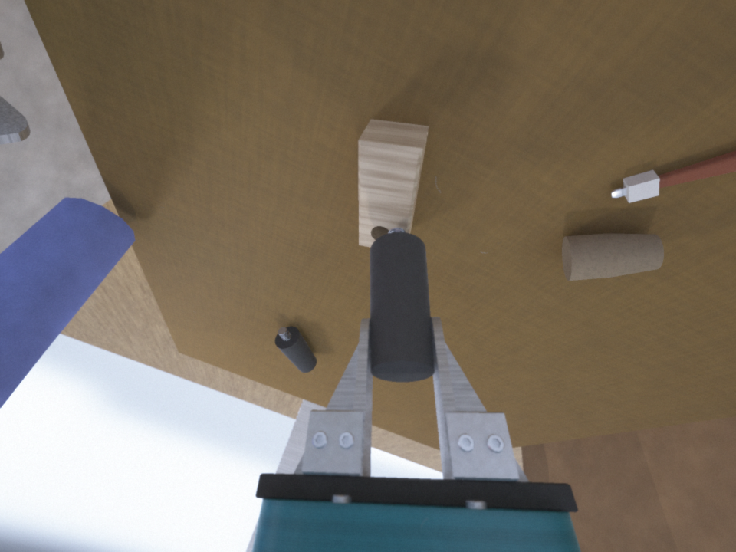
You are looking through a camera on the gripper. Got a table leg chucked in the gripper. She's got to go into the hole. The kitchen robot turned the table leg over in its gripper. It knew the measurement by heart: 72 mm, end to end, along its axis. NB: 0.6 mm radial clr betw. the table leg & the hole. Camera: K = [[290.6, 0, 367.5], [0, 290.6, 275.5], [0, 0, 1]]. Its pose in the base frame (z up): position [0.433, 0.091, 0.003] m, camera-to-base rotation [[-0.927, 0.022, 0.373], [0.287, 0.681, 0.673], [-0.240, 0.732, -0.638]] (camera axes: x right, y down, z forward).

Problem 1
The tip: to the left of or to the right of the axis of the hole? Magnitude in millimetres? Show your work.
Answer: Tip at (397, 233), hole at (380, 234)
Gap along the axis ≈ 2.2 mm
Pushed straight in, it lands at (397, 231)
Its miss has a component of 15.2 px right
Scale that way ≈ 1.87 px/mm
Offset = 15.2 / 1.87 = 8.1 mm
Answer: 8.1 mm right

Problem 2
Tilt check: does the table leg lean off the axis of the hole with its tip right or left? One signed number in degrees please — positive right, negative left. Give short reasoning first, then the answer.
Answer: Tip at (397, 233)
50 mm back along its center line: (400, 318)
If it were straight, that would be at (375, 311)
The difference has a component of 26.2 px right
At about 2.41 px/mm, that's 26.2 / 2.41 = 10.9 mm
Its tail end leans asin(10.9 / 50) = 13° that way, so its tip points left
Answer: -13

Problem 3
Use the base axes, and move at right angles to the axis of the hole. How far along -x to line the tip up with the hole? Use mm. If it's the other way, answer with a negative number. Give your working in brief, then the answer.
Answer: Move right ≈ -8.1 mm, along [-0.89, 0.45, 0.00]
Move to the far side ≈ 5.6 mm, along [0.45, 0.89, 0.00]
x: -8.1 × -0.89 + 5.6 × 0.45 = 9.7 mm
Answer: -9.7

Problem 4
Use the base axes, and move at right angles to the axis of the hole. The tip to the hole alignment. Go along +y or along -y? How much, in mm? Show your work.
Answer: Move right ≈ -8.1 mm, along [-0.89, 0.45, 0.00]
Move to the far side ≈ 5.6 mm, along [0.45, 0.89, 0.00]
y: -8.1 × 0.45 + 5.6 × 0.89 = 1.3 mm
Answer: 1.3 mm +y

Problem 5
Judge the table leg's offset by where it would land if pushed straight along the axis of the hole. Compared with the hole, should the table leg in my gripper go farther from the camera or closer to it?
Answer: It should go farther from the camera.

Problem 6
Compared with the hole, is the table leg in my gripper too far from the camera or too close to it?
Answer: It's too close to the camera.

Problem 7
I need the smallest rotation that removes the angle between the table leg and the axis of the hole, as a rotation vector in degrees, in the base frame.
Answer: [8, 10, 0]

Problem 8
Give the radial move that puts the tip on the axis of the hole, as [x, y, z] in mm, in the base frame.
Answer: [9.8, 1.3, 0.0]

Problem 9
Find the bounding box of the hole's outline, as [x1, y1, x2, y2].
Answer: [370, 226, 390, 242]

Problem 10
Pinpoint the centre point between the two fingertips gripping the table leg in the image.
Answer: (400, 321)

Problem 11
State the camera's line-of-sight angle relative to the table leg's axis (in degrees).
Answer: 45

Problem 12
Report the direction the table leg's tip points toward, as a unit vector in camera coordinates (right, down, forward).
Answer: [0.03, -0.80, 0.60]

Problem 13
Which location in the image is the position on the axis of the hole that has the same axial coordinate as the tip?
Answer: (379, 237)
